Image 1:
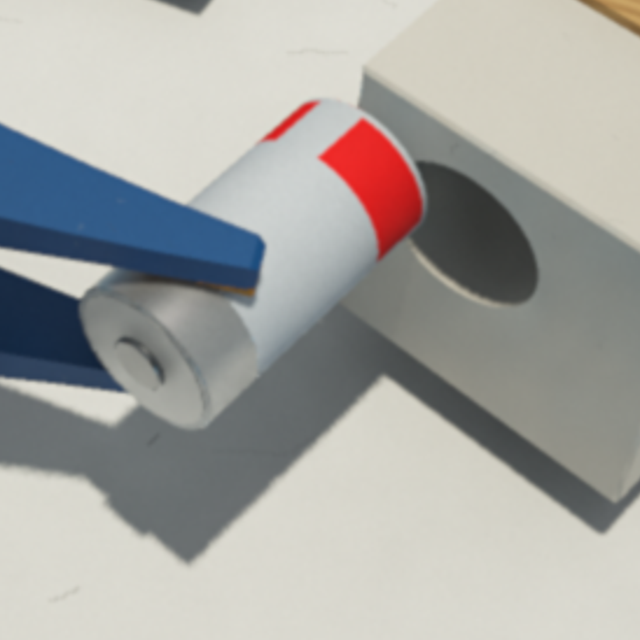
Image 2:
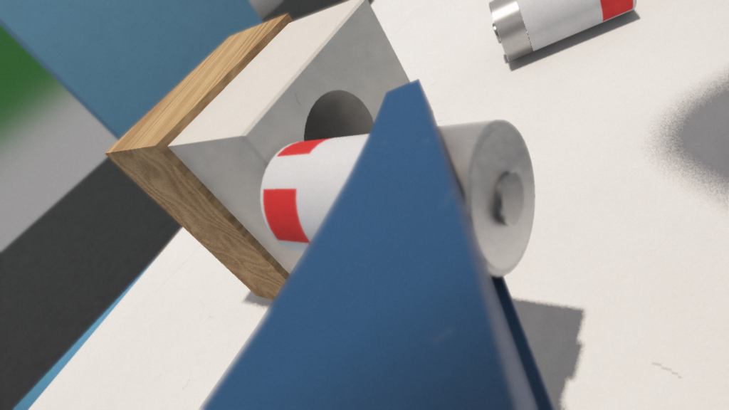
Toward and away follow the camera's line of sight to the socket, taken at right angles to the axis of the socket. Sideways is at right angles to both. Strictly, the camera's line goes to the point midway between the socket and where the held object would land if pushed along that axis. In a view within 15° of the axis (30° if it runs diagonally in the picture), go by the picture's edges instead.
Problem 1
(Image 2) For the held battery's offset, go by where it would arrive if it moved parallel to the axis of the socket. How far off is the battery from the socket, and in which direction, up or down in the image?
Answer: 12 mm down

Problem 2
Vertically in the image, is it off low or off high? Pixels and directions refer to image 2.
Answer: Low

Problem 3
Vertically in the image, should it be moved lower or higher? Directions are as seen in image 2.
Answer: Higher

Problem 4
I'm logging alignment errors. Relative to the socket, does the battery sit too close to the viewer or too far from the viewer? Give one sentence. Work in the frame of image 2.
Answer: It sits too close to the viewer.
